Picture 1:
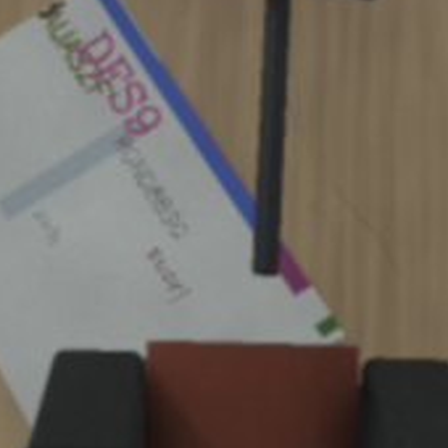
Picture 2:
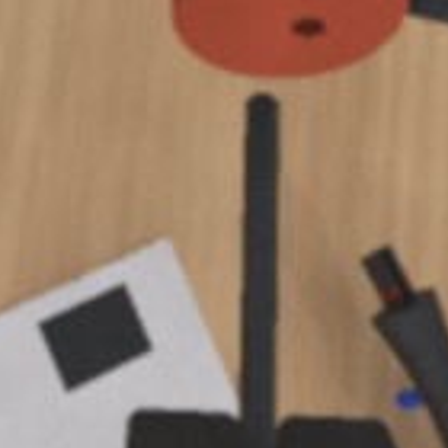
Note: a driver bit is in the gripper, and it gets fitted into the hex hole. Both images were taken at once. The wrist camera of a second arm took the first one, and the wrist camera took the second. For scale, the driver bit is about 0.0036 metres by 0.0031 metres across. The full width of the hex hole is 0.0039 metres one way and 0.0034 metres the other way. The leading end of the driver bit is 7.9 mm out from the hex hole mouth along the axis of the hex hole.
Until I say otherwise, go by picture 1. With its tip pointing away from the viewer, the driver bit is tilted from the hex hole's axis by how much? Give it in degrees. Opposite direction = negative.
-6
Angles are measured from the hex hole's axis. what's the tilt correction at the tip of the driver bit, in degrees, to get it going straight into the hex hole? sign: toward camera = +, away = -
-6°
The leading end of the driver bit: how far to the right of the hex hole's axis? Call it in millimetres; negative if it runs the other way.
4.2
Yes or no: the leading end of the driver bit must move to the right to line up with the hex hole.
no
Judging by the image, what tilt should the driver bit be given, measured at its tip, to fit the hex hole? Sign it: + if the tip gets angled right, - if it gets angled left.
2°
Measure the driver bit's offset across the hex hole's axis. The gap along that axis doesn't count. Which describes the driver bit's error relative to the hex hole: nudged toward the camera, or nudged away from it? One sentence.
It's nudged away from the camera.
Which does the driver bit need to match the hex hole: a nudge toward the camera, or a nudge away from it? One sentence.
It needs a nudge toward the camera.
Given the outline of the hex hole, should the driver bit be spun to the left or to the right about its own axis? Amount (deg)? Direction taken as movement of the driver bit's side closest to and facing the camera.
Can't tell exactly from this view: somewhere between 42° left and 12° left. A closer look or another angle would help.
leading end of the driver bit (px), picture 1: (265,274)
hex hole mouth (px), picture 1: (227,341)
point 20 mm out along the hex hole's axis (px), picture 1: (231,167)
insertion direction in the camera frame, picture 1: [-0.03, 0.99, -0.13]
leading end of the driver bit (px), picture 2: (262,99)
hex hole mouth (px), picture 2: (307,28)
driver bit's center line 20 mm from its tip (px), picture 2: (259,281)
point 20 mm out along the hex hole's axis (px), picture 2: (322,195)
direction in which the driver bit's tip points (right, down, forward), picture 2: [0.05, -0.89, 0.46]
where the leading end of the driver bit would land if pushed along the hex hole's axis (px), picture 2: (257,36)
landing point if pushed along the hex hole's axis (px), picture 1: (264,343)
